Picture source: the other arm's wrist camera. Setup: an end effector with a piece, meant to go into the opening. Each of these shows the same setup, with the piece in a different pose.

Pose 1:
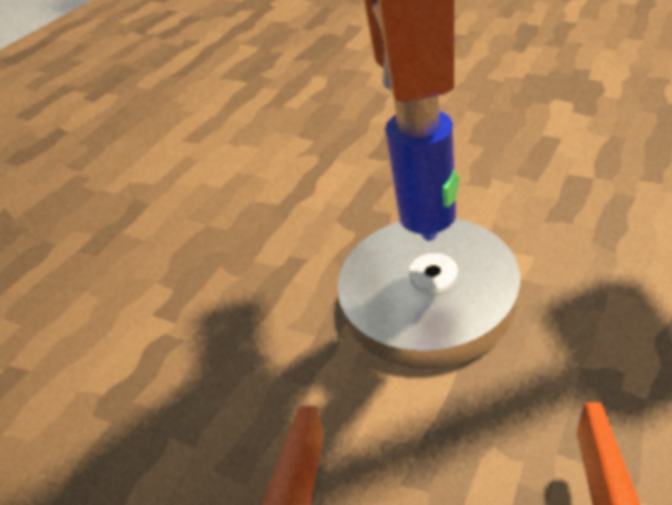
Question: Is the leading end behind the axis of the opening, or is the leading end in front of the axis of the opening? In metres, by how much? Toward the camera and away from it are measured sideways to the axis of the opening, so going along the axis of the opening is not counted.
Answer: 0.000 m
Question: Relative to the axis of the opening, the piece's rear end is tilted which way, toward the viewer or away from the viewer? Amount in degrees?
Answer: 0 degrees
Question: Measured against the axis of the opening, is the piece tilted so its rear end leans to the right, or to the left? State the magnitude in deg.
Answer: 0 degrees
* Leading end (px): [429, 236]
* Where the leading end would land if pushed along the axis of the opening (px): [432, 270]

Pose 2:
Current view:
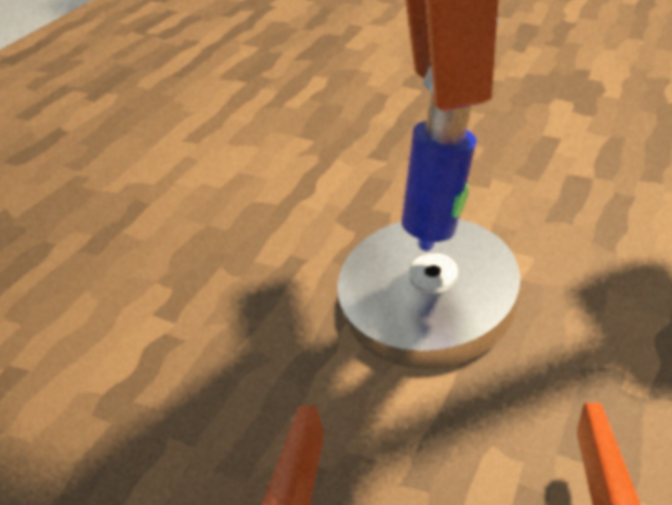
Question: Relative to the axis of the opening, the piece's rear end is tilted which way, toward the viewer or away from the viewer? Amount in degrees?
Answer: Away, 6 degrees
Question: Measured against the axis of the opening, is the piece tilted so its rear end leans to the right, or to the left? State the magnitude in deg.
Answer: Right, 13 degrees
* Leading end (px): [425, 247]
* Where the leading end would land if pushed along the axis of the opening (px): [427, 271]

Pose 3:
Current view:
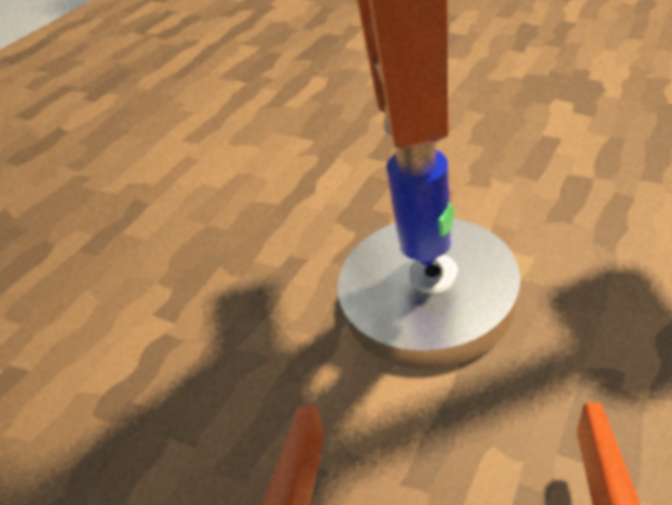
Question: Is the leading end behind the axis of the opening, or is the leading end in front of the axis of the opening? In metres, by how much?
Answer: Behind, 0.003 m
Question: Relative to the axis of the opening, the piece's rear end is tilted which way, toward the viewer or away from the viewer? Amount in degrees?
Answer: 0 degrees
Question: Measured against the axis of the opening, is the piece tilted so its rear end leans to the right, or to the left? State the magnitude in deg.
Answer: 0 degrees
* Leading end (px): [427, 261]
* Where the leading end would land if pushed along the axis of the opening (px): [427, 265]

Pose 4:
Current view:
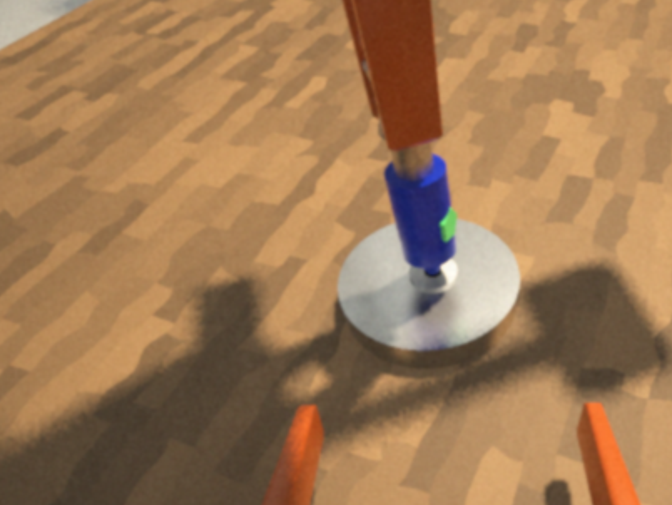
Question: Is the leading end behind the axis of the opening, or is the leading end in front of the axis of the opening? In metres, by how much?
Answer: In front, 0.002 m
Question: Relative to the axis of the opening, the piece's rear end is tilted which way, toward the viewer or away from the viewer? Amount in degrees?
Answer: Away, 3 degrees
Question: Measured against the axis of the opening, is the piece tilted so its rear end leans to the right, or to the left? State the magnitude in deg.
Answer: Left, 4 degrees
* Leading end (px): [433, 269]
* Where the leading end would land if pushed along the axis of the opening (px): [433, 274]

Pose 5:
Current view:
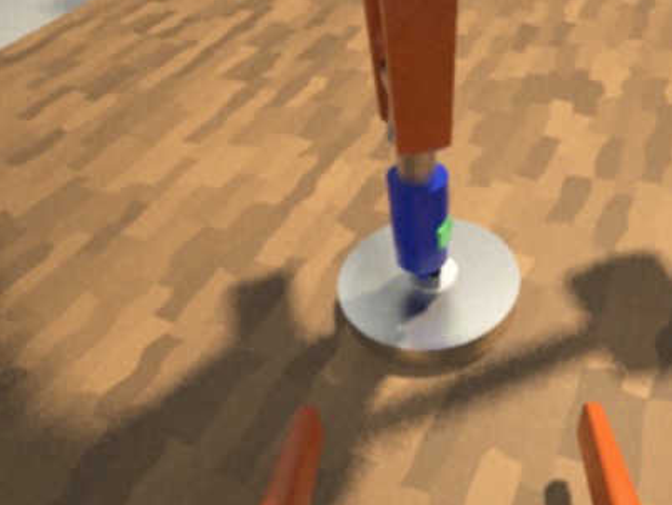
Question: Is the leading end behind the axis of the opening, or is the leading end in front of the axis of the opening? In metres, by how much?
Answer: In front, 0.002 m
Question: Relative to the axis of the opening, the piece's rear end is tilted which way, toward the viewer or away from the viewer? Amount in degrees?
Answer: Away, 3 degrees
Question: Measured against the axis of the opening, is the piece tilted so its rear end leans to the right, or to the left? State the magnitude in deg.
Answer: Right, 3 degrees
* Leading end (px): [422, 274]
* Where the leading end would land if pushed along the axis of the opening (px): [422, 276]

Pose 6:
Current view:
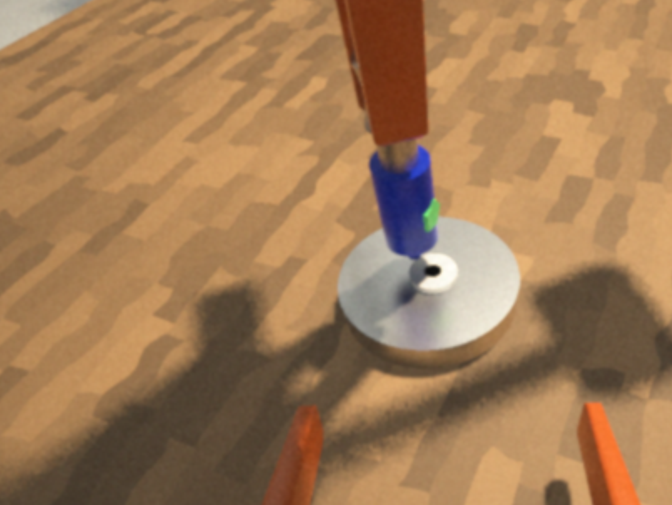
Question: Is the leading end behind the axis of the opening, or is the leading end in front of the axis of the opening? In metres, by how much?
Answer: Behind, 0.006 m
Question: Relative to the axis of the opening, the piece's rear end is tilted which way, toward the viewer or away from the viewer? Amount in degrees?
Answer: Toward, 2 degrees
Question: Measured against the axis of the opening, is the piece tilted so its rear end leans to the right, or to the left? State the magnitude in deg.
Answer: Left, 1 degree
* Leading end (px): [414, 255]
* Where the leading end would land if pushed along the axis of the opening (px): [415, 261]

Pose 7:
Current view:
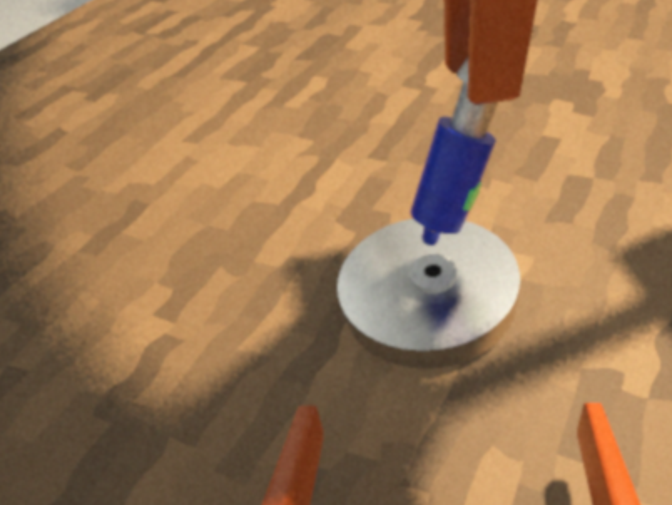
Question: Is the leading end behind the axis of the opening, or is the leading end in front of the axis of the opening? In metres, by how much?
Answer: Behind, 0.004 m
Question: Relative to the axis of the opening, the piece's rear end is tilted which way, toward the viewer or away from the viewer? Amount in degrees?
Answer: Away, 13 degrees
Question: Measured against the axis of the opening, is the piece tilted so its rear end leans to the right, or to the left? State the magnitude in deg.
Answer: Right, 22 degrees
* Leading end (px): [428, 242]
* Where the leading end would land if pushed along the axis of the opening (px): [430, 263]
